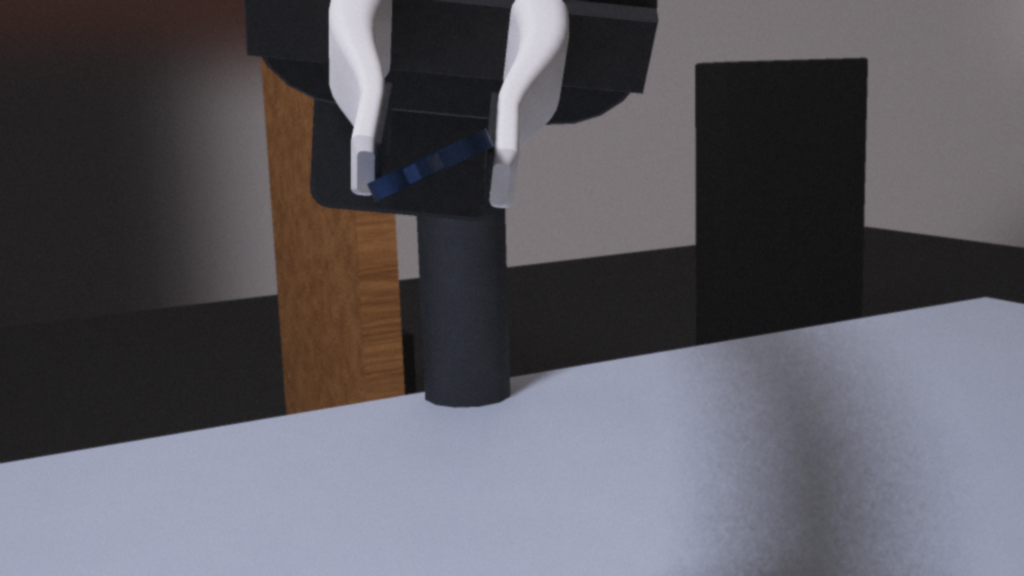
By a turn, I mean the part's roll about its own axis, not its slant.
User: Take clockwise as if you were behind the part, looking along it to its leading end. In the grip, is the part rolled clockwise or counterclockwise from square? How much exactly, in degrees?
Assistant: 30° clockwise
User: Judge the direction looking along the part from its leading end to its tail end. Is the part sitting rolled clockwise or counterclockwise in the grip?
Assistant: counterclockwise
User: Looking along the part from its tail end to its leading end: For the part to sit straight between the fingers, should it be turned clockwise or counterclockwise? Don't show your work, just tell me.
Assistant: counterclockwise
